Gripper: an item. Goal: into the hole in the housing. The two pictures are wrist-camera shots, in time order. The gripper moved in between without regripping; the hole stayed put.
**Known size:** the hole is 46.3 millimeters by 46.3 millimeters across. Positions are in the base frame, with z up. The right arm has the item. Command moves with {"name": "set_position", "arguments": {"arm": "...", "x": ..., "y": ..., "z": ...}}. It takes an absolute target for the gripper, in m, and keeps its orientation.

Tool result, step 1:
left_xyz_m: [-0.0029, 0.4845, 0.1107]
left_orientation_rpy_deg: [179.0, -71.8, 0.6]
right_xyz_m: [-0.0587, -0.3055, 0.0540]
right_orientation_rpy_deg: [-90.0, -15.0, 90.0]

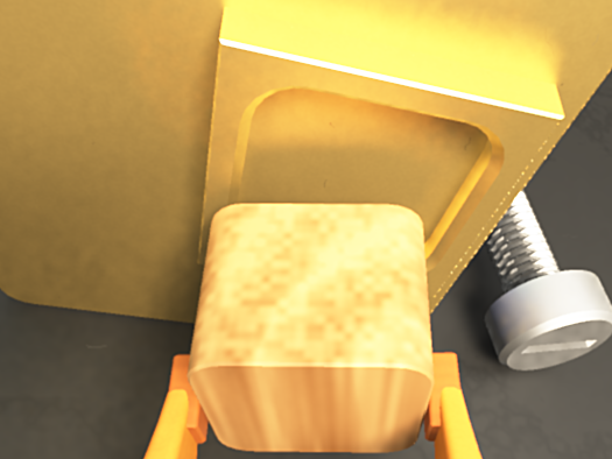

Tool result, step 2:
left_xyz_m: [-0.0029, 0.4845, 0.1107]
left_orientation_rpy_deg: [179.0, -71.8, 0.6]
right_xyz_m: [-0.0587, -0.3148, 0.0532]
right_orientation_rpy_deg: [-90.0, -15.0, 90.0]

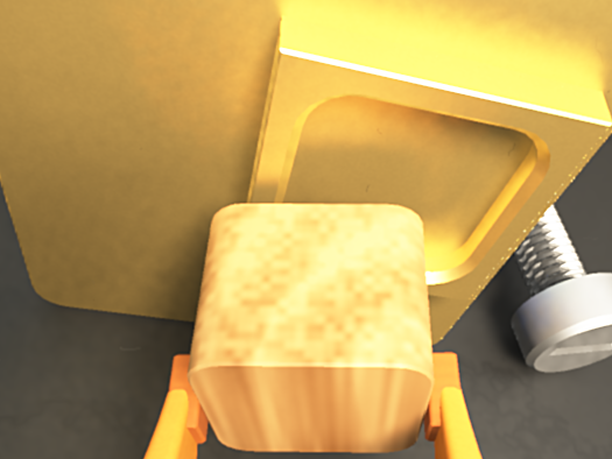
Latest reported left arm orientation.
[179.0, -71.8, 0.6]

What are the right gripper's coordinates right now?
[-0.0587, -0.3148, 0.0532]
